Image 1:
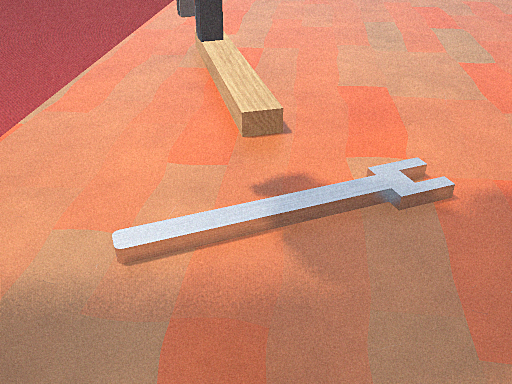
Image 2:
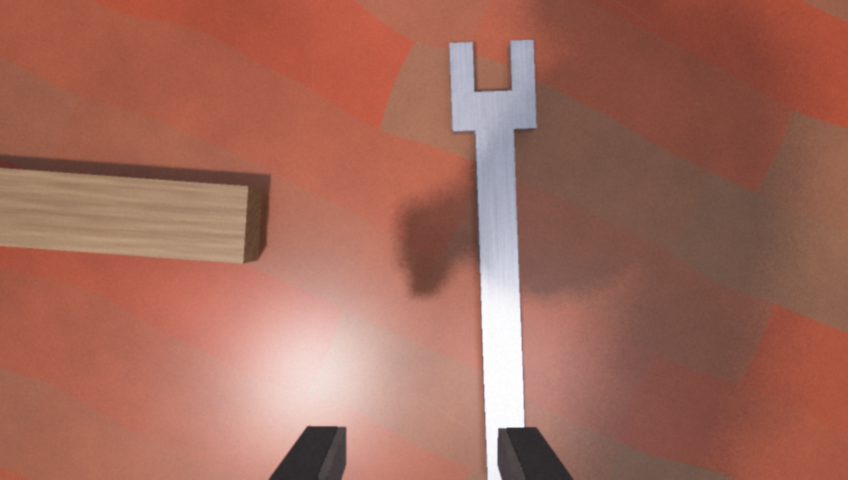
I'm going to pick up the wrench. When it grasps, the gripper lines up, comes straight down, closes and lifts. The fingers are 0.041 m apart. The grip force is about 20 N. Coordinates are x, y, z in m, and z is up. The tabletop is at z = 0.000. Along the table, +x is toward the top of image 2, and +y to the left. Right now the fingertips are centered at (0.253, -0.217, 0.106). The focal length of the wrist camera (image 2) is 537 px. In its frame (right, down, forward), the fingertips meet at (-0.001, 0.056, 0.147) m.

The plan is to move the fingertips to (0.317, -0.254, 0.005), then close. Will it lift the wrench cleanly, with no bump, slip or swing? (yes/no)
yes

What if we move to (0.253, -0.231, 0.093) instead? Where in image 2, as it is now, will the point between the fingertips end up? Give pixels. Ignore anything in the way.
(471, 428)

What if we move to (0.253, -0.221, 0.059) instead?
(433, 393)
